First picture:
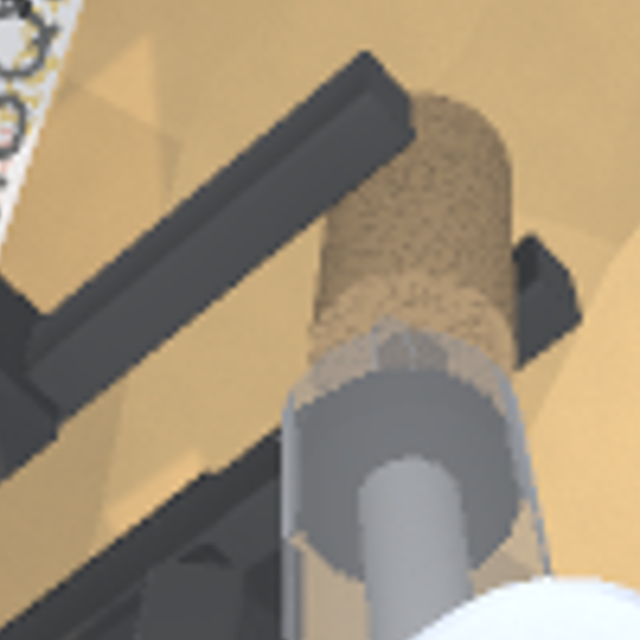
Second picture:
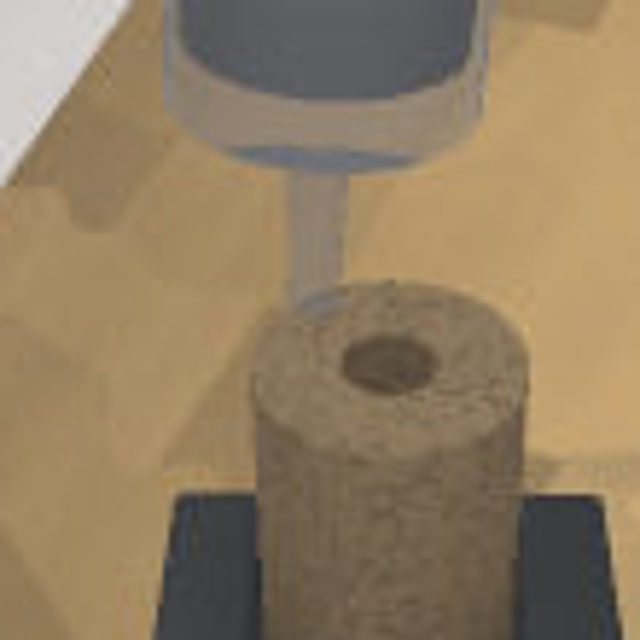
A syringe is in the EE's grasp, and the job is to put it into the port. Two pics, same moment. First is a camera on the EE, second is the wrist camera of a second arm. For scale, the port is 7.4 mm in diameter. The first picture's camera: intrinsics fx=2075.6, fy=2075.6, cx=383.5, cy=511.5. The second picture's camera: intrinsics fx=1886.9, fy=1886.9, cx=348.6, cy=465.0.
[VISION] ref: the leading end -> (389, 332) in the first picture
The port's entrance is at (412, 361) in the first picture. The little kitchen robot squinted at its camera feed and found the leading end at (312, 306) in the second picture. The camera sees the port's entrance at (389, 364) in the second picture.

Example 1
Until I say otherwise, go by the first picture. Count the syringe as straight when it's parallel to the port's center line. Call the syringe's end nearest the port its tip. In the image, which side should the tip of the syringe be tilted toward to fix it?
Right

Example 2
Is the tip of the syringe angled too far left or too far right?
Too far left

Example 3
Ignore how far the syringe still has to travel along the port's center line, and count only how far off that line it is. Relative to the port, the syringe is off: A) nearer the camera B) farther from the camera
A
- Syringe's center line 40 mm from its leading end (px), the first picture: (418, 583)
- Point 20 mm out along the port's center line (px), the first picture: (406, 475)
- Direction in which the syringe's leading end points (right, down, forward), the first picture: [-0.06, -0.59, 0.80]
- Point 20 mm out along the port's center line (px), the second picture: (391, 136)
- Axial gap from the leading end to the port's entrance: 3.8 mm
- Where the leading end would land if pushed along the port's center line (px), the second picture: (313, 346)
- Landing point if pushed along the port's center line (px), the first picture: (390, 311)

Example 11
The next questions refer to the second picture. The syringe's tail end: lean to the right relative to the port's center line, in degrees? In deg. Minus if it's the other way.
+4

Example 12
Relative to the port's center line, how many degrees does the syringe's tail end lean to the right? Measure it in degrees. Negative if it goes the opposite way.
+4
